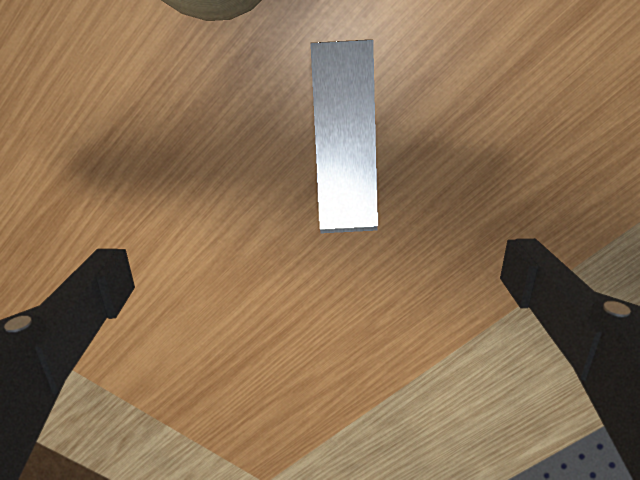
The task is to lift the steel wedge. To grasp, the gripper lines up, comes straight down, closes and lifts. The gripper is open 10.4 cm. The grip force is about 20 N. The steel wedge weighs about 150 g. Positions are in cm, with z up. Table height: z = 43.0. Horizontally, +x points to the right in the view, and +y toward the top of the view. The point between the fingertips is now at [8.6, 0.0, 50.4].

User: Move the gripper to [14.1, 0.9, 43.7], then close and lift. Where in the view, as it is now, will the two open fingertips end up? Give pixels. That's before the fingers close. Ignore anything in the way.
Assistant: [324, 160] and [581, 154]

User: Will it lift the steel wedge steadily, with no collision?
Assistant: No.
